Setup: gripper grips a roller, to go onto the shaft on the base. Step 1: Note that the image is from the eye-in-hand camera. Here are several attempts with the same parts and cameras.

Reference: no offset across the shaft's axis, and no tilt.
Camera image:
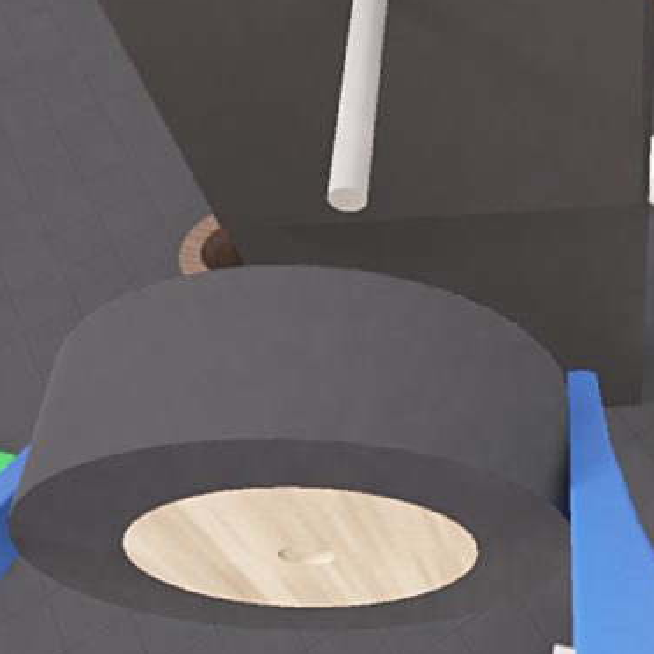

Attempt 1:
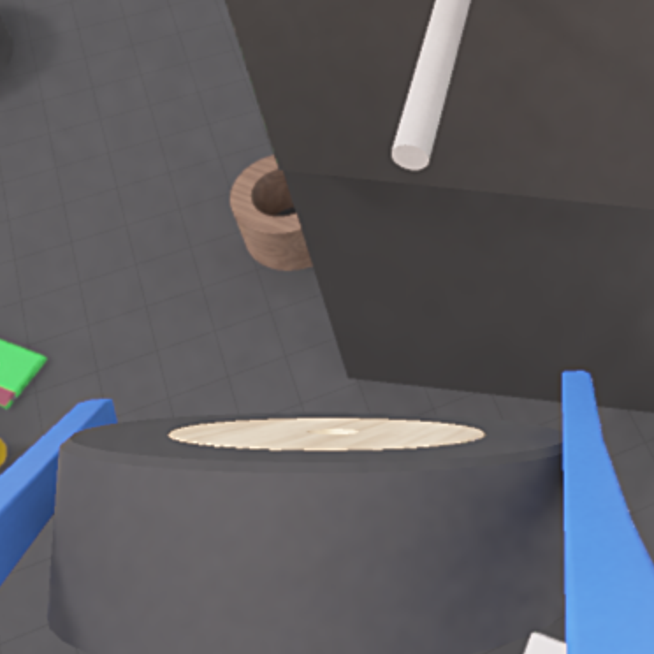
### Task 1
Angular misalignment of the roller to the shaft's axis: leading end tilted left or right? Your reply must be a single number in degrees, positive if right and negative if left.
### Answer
-13

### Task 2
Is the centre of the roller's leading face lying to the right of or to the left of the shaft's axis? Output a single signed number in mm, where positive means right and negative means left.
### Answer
-0.2

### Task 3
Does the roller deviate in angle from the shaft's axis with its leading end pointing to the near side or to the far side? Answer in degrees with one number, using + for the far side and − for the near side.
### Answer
-29

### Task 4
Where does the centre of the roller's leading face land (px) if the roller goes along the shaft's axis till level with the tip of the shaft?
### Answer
(404,174)

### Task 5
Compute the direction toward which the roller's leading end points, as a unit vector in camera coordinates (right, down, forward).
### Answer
[0.02, -0.99, 0.10]

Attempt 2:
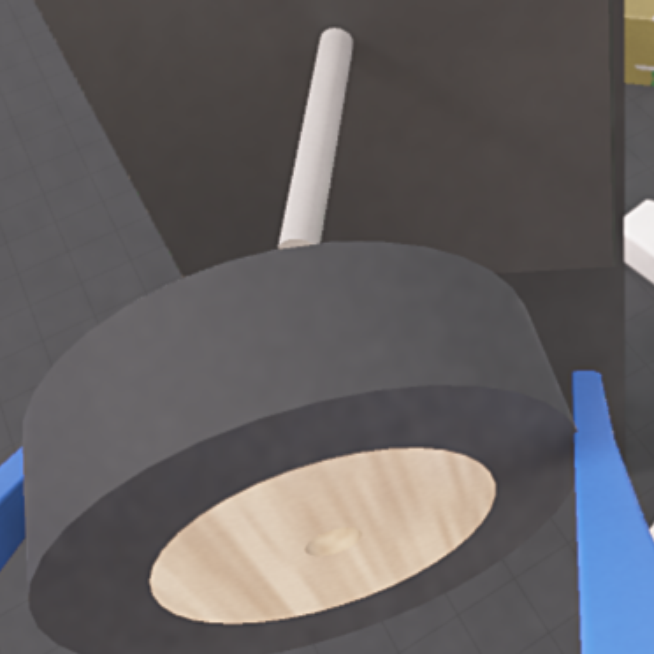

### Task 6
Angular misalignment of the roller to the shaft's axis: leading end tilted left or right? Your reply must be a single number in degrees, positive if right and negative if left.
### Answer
-19

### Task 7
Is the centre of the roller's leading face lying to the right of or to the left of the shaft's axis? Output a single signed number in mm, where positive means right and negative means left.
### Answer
+3.1

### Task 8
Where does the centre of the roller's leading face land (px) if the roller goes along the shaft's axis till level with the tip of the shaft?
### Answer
(324,247)

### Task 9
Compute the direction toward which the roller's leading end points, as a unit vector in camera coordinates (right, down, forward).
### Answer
[-0.36, -0.74, 0.58]
